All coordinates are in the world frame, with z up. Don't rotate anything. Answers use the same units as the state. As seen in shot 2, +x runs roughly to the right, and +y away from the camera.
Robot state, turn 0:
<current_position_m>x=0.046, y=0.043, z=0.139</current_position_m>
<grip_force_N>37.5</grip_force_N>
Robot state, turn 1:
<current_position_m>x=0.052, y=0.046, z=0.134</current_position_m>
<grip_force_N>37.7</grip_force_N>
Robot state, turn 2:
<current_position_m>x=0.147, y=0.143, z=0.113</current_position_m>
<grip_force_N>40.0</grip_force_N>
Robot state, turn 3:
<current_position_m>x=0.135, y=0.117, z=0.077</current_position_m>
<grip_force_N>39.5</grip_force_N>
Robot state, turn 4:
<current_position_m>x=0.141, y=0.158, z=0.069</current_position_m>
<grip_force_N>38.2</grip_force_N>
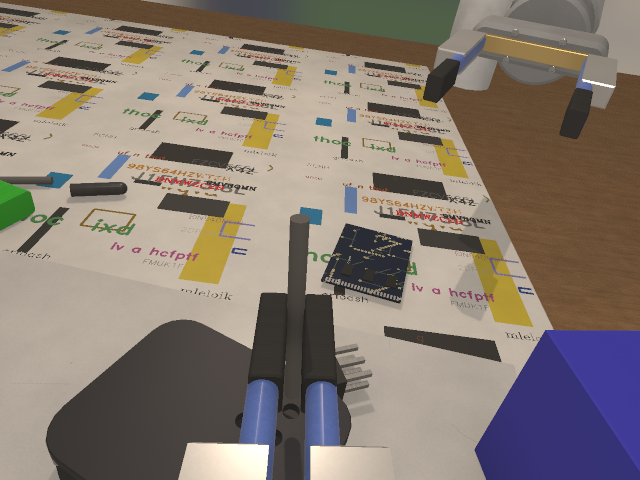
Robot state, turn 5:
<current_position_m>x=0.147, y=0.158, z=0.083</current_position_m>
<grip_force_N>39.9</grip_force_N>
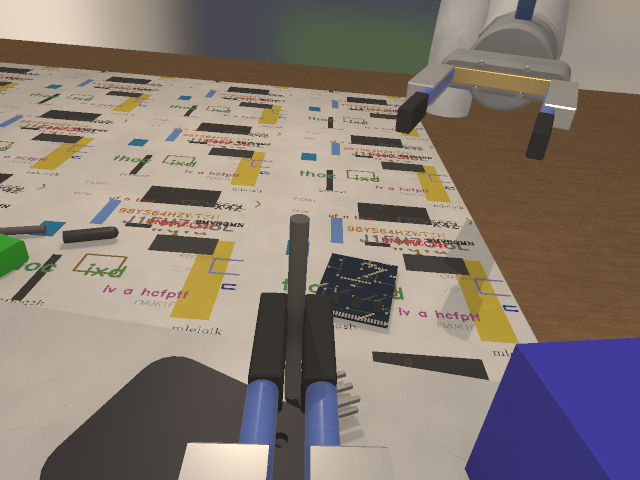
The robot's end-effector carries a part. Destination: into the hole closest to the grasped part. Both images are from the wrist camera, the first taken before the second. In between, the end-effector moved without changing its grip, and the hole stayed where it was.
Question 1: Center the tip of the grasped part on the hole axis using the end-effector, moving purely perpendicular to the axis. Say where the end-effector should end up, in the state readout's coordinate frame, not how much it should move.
x=0.143, y=0.157, z=0.083
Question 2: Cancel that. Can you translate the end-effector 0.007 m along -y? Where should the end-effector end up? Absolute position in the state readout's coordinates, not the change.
x=0.147, y=0.151, z=0.083
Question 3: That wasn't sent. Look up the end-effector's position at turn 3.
x=0.135, y=0.117, z=0.077
